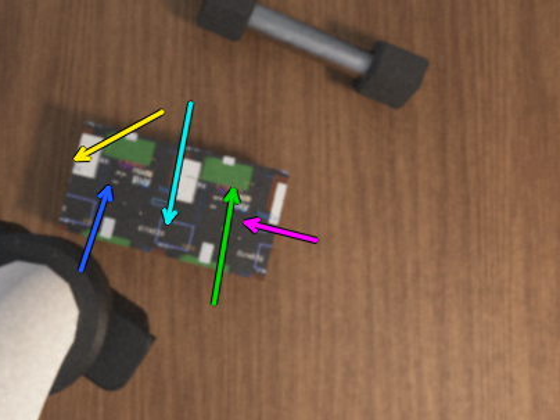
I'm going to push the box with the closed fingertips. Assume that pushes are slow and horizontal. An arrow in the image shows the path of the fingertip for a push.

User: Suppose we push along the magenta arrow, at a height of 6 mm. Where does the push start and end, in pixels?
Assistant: From [315, 240] to [245, 222]

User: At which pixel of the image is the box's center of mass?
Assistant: [172, 202]

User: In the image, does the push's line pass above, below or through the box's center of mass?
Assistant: Through it

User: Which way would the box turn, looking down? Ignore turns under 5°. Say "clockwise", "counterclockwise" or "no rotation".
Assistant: no rotation
